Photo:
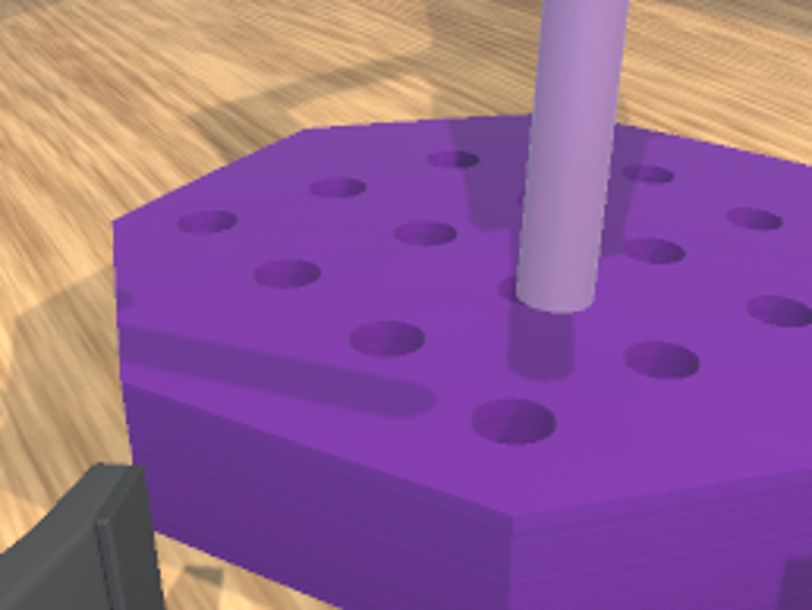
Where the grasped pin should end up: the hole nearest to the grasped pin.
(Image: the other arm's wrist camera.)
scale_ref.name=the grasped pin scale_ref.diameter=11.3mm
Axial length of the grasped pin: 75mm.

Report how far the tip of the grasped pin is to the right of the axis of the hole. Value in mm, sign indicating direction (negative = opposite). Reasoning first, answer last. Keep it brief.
Lower end at (554, 295), hole at (513, 420)
Gap along the axis ≈ 23.0 mm
Pushed straight in, it lands at (545, 428)
Its miss has a component of 32.3 px to the right
Scale that way ≈ 6.42 px/mm
Offset = 32.3 / 6.42 = 5.0 mm
Answer: 5.0

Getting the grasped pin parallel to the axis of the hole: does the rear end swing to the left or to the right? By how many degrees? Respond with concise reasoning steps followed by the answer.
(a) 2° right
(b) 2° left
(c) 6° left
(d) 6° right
Lower end at (554, 295)
30 mm back along its center line: (575, 97)
If it were straight, that would be at (568, 97)
The difference has a component of 7.1 px to the right
At about 7.43 px/mm, that's 7.1 / 7.43 = 1.0 mm
Its rear end leans asin(1.0 / 30) = 2° that way, so its lower end points to the left
Answer: b

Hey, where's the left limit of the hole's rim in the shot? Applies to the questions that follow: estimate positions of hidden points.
(469, 418)

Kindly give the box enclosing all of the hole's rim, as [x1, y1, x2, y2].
[469, 398, 556, 444]

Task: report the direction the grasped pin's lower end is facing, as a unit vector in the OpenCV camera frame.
[-0.08, 0.83, 0.55]

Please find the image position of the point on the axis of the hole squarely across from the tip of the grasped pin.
(520, 288)
